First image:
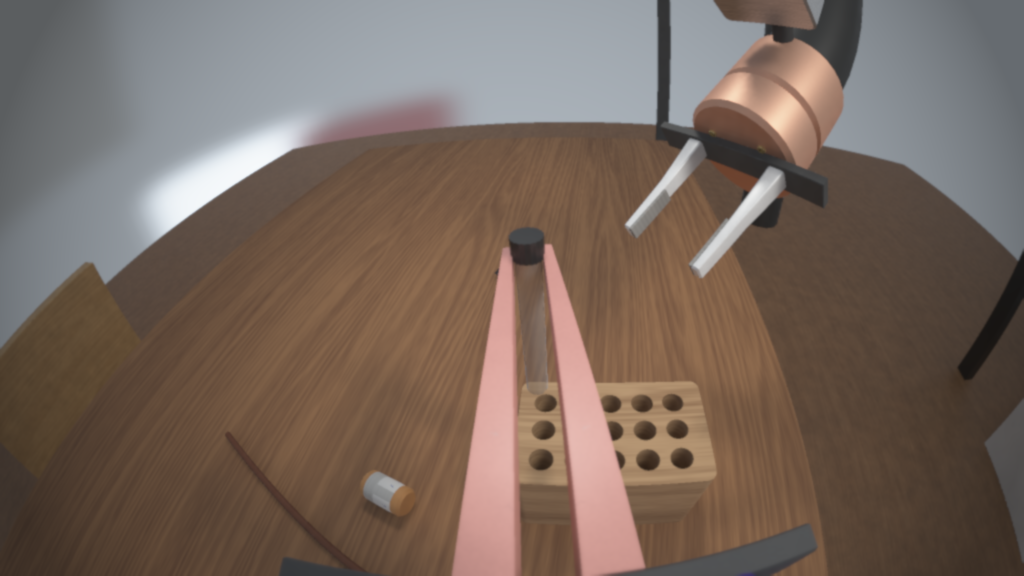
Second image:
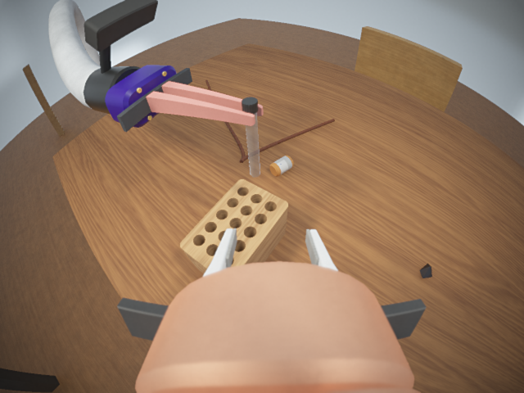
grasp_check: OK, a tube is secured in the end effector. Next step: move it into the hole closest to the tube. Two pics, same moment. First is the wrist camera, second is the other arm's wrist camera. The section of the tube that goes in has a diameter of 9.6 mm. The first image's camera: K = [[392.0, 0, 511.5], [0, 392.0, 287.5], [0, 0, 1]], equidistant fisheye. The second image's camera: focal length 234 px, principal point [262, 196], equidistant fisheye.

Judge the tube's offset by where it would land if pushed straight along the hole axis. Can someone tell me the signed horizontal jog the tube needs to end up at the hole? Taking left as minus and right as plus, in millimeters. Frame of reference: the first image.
+1.9 mm

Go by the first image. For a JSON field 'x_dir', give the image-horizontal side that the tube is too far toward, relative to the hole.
left
